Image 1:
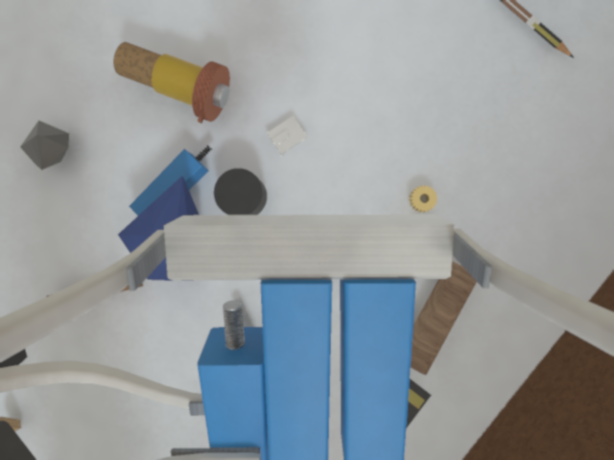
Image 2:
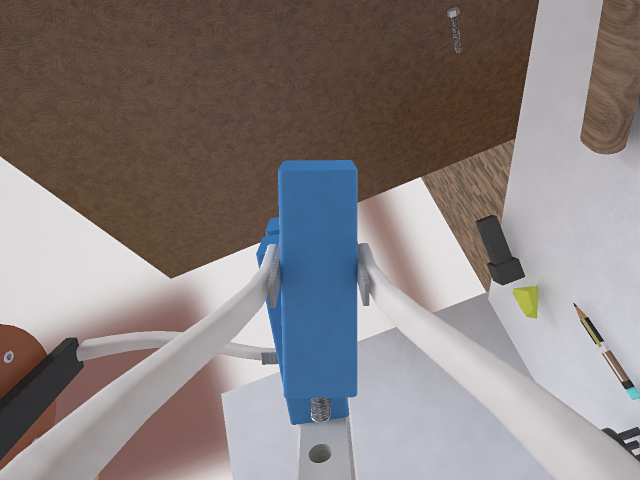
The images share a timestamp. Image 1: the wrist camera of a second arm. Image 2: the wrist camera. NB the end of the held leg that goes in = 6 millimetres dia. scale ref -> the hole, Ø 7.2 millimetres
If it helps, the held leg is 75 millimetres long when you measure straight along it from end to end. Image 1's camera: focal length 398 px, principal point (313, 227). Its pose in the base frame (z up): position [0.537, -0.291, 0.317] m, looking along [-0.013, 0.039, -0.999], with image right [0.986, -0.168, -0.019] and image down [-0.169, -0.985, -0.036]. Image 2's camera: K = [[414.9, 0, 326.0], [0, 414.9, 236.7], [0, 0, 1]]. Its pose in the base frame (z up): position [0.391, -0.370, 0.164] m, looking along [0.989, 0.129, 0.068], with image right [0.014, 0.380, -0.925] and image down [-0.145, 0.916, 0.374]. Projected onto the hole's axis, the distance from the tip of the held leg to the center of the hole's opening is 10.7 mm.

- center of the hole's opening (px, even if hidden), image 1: (219, 273)
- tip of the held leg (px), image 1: (232, 304)
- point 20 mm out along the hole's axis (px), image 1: (222, 335)
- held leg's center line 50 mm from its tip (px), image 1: (242, 429)
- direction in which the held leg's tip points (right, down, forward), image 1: [0.00, -0.94, -0.34]
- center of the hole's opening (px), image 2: (320, 453)
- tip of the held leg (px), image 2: (320, 416)
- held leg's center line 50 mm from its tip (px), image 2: (318, 261)
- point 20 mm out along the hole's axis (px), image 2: (309, 398)
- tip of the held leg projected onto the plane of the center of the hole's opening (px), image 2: (326, 444)
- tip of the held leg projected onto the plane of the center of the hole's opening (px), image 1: (230, 271)
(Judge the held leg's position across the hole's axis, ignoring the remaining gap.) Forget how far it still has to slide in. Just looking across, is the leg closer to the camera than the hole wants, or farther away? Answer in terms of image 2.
farther away
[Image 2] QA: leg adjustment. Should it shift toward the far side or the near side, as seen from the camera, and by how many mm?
Near side, 2.8 mm
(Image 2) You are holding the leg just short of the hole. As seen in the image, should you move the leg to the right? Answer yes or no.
No
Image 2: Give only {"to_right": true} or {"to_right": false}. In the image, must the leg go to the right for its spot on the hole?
{"to_right": false}
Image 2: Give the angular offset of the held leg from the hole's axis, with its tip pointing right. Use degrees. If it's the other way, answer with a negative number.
-9
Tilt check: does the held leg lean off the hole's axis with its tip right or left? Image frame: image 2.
left
